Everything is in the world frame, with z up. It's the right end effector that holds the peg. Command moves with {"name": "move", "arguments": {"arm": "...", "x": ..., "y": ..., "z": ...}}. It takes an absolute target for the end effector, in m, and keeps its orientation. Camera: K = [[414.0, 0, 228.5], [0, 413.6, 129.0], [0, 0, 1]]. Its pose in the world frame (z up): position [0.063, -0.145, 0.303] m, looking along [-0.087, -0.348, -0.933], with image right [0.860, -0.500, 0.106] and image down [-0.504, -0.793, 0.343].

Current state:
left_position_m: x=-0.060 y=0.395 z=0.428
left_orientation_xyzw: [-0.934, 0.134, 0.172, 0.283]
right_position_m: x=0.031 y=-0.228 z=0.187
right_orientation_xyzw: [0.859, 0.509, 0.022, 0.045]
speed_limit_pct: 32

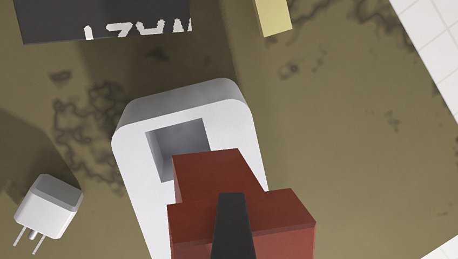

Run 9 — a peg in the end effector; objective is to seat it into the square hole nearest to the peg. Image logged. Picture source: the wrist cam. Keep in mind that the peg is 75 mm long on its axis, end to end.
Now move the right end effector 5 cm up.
{"name": "move", "arguments": {"arm": "right", "x": 0.031, "y": -0.228, "z": 0.237}}
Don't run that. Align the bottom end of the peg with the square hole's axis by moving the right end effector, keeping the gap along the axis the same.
{"name": "move", "arguments": {"arm": "right", "x": 0.022, "y": -0.221, "z": 0.187}}
